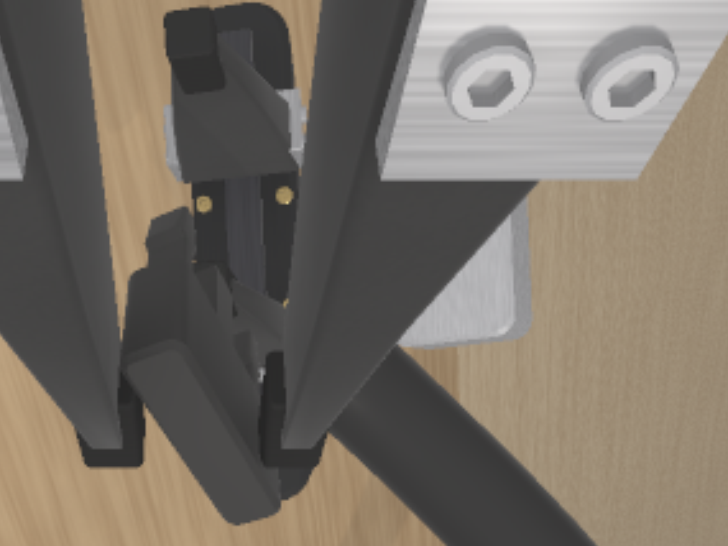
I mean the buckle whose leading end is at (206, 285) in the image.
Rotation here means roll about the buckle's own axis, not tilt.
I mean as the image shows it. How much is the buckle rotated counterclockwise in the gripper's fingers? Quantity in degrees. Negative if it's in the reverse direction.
24
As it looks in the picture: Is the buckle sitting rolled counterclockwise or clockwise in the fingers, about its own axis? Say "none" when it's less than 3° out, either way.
Counterclockwise
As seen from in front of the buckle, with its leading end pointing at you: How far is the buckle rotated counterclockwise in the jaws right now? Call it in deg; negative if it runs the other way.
-24
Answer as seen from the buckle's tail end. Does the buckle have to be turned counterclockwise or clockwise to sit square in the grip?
Clockwise
